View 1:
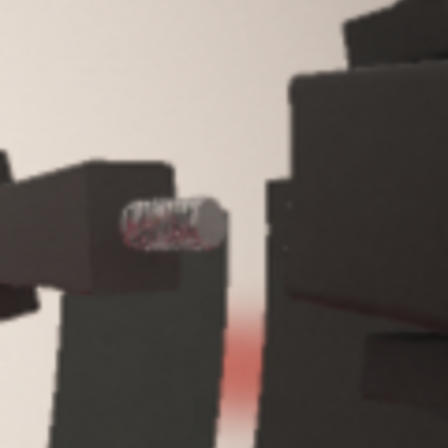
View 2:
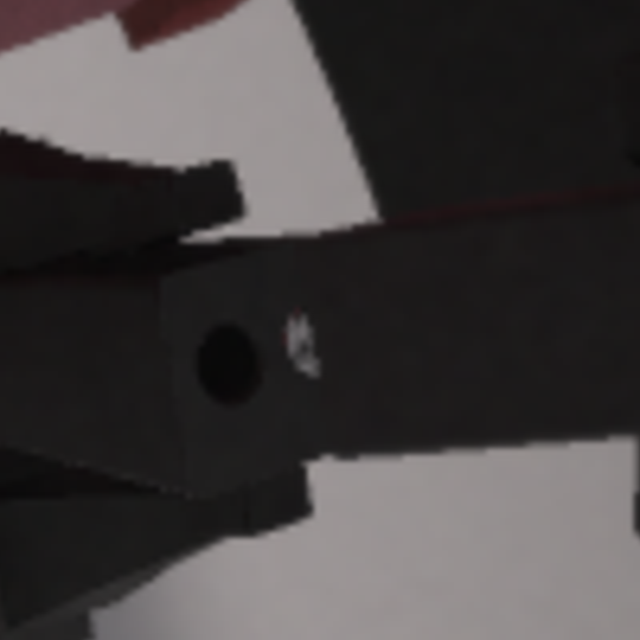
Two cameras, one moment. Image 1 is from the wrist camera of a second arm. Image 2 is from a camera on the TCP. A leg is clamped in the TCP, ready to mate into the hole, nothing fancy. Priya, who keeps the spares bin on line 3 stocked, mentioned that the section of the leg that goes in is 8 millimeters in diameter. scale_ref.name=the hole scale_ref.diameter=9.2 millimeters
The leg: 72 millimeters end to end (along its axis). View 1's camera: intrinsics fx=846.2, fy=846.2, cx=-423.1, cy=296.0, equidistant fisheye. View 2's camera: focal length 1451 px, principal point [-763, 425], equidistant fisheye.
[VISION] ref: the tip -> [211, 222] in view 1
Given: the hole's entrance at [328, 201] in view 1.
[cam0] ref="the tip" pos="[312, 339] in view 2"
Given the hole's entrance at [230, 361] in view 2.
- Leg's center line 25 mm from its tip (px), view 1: [107, 228]
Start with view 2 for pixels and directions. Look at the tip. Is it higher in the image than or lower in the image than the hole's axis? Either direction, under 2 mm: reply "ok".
Higher
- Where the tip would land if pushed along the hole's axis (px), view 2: [211, 332]
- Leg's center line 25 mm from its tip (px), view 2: [438, 326]
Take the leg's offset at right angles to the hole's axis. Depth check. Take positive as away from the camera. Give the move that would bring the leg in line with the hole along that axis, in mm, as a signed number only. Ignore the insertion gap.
+3.3
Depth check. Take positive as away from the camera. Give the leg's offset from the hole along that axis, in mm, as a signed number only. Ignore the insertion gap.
-3.3
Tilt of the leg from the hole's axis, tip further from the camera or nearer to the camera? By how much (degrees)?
6 degrees further
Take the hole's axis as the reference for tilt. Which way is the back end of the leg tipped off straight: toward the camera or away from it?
The back end is tipped toward the camera.
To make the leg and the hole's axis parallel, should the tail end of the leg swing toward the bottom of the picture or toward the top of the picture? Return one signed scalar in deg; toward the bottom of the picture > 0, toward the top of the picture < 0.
5
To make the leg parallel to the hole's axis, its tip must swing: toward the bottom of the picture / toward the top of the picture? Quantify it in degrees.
5 degrees up
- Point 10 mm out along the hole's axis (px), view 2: [274, 365]
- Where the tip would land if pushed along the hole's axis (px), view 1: [318, 233]
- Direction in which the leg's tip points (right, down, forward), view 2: [0.19, 0.00, 0.98]
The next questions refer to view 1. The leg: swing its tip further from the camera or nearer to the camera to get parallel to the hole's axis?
Nearer
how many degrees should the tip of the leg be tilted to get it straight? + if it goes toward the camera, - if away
+4°
